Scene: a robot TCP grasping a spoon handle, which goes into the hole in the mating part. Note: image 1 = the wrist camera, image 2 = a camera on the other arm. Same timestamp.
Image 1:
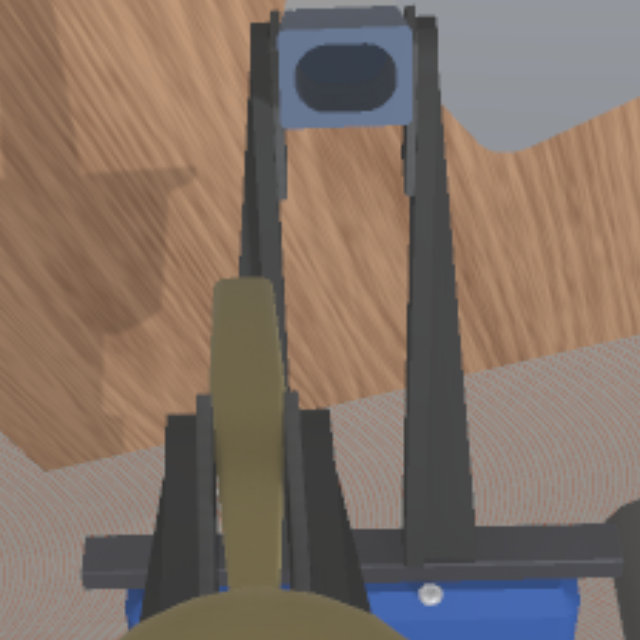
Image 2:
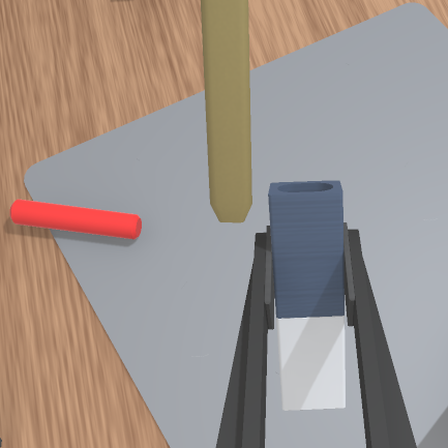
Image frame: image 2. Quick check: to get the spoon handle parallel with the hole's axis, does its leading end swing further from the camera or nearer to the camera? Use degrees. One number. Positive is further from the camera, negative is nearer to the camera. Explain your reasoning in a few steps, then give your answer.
If it were straight, the spoon handle would be seen about 73° from end-on
It's seen about 75° from end-on
Its rear end leans 75 - 73 = 2° further from the camera, so its leading end points nearer to the camera
Final answer: 2
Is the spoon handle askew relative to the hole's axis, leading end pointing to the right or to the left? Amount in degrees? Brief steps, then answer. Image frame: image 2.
Leading end at [231, 221]
30 mm back along its center line: [227, 77]
If it were straight, that would be at [218, 77]
The difference has a component of 8.4 px to the right
At about 5.01 px/mm, that's 8.4 / 5.01 = 1.7 mm
Its rear end leans asin(1.7 / 30) = 3° that way, so its leading end points to the left
Final answer: 3 degrees left
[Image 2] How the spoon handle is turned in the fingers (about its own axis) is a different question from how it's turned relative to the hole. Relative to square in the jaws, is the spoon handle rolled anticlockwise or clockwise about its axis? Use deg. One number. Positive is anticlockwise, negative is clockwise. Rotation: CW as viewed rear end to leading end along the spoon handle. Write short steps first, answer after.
Across its leading end, its midline runs from [219, 221] to [244, 221]
Square in the fingers, that would run from [219, 221] to [244, 221]
So it's rolled about 0°
Final answer: 0
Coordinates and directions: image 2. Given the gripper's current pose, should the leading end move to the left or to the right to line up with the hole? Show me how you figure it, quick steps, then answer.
Leading end at [231, 221], hole at [305, 187]
Gap along the axis ≈ 0.5 mm
Pushed straight in, it lands at [231, 223]
Its miss has a component of 74.7 px to the left
Scale that way ≈ 4.06 px/mm
Offset = 74.7 / 4.06 = 18.4 mm
Final answer: right
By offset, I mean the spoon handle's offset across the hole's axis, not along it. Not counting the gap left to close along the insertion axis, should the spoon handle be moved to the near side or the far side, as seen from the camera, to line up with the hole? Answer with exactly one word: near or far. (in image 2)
far
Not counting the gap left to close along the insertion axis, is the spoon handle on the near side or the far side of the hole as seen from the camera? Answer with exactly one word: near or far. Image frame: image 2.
near
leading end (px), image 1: [243, 284]
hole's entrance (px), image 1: [345, 78]
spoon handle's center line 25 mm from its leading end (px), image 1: [244, 323]
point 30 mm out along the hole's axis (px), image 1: [349, 107]
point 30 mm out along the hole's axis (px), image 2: [300, 70]
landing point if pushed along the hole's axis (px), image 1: [243, 283]
